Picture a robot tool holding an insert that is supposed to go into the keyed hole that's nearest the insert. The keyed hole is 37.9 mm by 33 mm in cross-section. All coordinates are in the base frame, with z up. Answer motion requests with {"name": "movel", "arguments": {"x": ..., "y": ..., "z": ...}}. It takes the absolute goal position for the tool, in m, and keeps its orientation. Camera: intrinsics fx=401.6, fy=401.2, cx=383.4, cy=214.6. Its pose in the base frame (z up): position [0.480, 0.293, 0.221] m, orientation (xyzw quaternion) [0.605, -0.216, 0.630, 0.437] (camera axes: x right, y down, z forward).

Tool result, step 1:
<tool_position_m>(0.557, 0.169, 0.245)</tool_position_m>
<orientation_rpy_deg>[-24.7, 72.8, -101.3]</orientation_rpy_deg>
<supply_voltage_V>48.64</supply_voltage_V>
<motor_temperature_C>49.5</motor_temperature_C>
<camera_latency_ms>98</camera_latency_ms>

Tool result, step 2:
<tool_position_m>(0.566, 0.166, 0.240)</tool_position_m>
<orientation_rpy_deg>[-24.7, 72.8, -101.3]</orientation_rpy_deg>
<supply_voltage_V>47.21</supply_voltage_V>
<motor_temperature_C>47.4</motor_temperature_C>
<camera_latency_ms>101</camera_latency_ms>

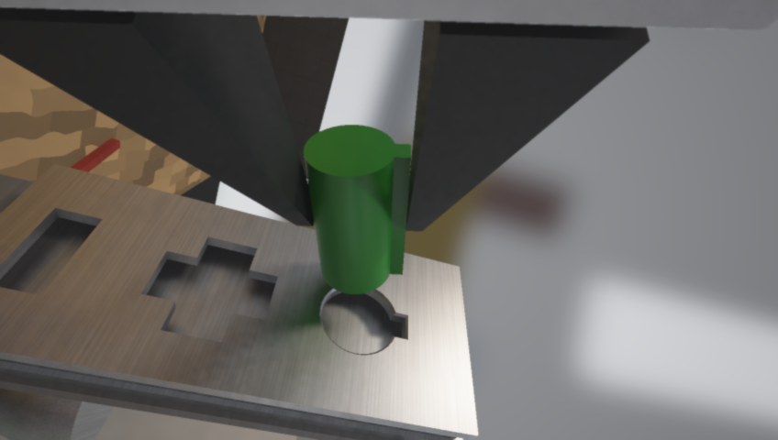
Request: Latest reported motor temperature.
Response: 47.4 C

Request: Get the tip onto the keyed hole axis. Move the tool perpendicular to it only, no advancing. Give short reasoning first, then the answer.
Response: Now at (0.566, 0.166, 0.240)
Move by (-0.015, 0.003, 0.007)
x: 0.566 - 0.015 = 0.551
y: 0.166 + 0.003 = 0.169
z: 0.240 + 0.007 = 0.247
So: {"name": "movel", "arguments": {"x": 0.551, "y": 0.169, "z": 0.247}}

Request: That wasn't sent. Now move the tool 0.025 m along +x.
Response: {"name": "movel", "arguments": {"x": 0.591, "y": 0.166, "z": 0.240}}
